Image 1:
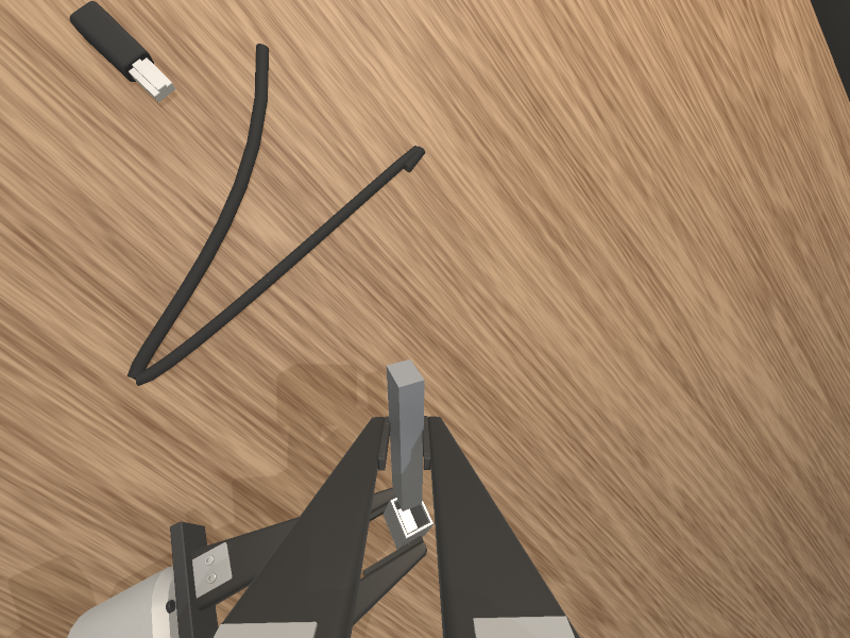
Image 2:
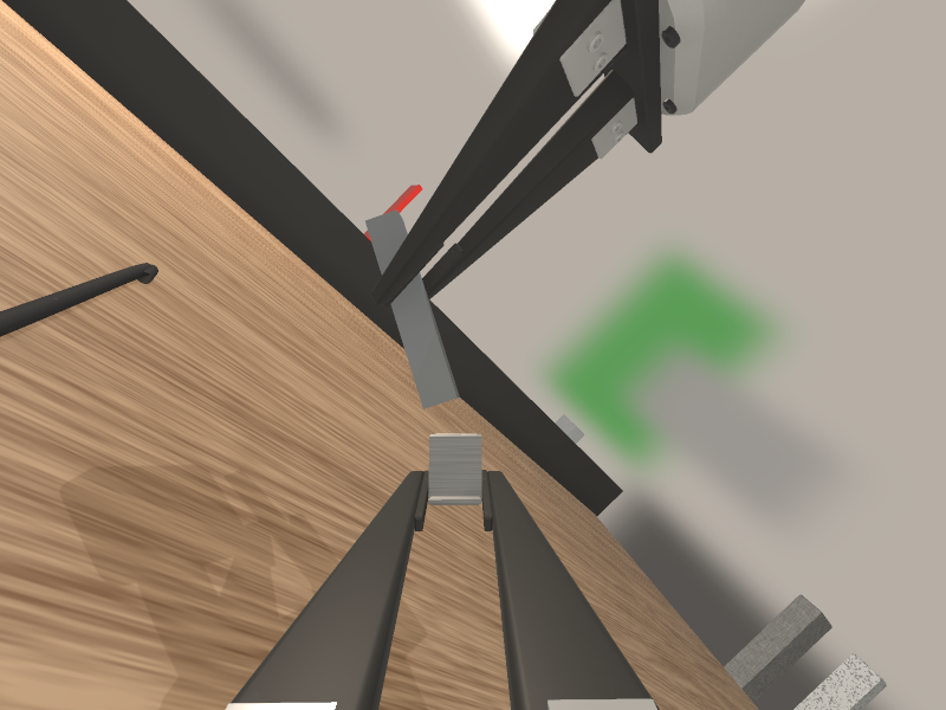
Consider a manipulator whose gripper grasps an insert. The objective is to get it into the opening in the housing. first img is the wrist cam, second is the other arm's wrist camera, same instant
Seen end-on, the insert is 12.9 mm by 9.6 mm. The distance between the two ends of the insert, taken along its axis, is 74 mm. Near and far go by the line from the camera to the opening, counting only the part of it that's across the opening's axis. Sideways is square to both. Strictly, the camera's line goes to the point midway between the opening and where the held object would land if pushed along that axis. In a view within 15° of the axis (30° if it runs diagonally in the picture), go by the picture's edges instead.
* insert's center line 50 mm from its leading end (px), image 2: (402, 277)
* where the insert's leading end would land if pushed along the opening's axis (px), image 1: (402, 503)

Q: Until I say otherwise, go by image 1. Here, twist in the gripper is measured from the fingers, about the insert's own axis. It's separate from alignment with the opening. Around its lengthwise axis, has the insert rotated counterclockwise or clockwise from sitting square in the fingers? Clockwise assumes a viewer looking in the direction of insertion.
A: counterclockwise
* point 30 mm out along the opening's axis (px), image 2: (456, 354)

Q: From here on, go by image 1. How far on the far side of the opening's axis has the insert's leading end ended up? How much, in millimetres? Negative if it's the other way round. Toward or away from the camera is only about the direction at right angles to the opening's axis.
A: 1
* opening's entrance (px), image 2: (456, 434)
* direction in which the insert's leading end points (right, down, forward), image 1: [-0.01, 0.85, 0.53]

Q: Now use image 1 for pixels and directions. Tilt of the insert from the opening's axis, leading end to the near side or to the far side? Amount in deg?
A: near side, 6 degrees

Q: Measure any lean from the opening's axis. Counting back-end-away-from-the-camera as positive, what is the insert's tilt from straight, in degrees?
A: 6 degrees

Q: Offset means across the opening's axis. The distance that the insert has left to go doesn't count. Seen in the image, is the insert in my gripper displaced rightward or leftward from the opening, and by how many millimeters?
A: Leftward, 6 mm
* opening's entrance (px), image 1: (411, 511)
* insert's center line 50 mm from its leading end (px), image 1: (405, 419)
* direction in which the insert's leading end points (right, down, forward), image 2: [0.31, 0.95, -0.09]

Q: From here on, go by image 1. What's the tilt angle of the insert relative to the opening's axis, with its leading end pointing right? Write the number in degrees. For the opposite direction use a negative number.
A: 17
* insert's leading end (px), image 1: (407, 495)
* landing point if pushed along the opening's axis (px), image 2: (441, 434)

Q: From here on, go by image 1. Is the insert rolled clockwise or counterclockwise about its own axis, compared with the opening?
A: clockwise
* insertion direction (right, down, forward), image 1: [-0.23, 0.68, 0.70]
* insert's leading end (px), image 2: (442, 403)
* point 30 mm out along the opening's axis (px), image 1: (426, 489)
